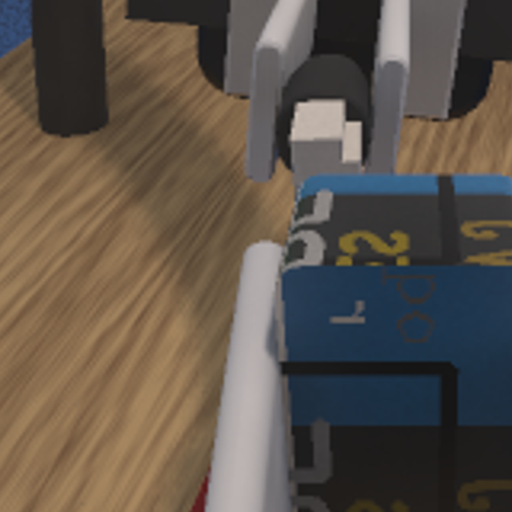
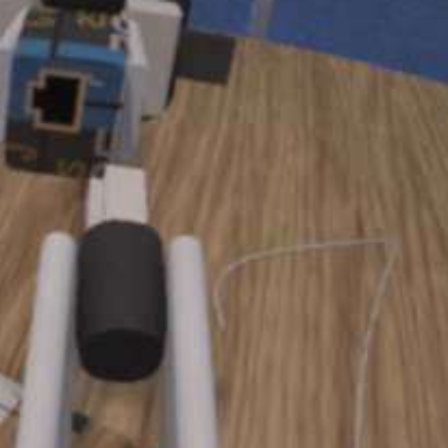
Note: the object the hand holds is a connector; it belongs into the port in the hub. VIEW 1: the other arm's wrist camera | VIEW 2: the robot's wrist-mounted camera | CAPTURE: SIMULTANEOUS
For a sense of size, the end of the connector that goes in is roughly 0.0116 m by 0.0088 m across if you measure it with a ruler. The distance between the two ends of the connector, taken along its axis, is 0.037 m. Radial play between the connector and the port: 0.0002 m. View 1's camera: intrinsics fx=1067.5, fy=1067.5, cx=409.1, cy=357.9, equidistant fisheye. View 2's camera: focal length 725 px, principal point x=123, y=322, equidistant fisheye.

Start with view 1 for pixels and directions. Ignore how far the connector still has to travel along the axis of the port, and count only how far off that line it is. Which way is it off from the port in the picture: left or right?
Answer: Left
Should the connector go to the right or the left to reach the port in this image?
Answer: The right
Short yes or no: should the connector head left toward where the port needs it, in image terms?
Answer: No
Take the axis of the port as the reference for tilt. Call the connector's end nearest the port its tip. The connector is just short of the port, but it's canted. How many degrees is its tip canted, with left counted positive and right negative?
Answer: -2°
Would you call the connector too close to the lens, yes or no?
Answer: No
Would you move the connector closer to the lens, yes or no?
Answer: Yes
